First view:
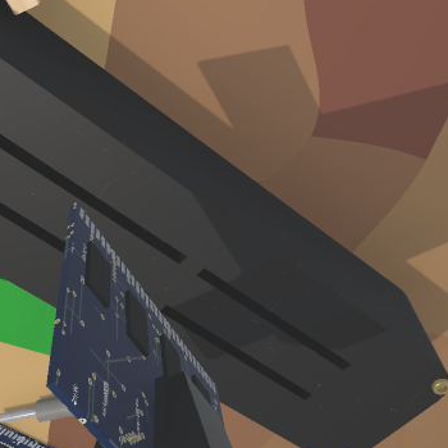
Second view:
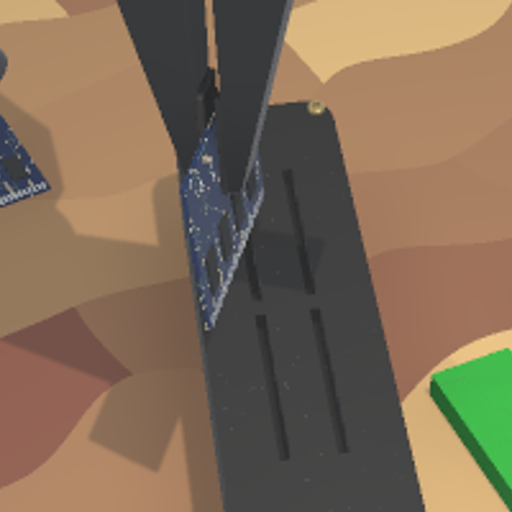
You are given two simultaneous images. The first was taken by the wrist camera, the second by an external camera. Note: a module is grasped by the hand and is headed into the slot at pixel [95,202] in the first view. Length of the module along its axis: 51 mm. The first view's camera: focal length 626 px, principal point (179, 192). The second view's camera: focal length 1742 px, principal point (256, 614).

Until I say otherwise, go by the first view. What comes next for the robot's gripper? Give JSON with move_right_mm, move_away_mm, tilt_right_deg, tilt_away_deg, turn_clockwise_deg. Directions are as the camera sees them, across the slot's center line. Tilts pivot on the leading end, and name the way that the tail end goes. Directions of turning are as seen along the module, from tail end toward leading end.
{"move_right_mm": -16.6, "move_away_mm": -1.2, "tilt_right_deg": -4, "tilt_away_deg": 3, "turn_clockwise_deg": -22}
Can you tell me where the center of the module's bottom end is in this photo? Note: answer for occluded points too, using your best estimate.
(150, 304)
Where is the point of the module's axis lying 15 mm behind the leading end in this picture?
(154, 348)
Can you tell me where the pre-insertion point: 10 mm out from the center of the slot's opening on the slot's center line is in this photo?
(91, 221)
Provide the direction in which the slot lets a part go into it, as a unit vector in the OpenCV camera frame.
[-0.02, -0.49, 0.87]
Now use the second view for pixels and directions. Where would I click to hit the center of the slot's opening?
(272, 385)
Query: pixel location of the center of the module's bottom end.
(236, 260)
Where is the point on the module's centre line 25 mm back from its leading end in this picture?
(225, 194)
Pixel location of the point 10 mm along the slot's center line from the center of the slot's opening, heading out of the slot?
(271, 362)
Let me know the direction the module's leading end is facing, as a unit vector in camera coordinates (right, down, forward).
[0.12, 0.61, 0.78]
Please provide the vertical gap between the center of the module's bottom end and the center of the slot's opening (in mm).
40
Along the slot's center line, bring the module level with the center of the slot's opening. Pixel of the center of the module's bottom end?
(243, 354)
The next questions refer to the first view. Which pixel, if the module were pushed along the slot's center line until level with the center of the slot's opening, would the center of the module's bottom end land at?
(153, 212)
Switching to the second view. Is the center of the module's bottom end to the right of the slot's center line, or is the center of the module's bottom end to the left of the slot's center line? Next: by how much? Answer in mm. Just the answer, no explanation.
9 mm left
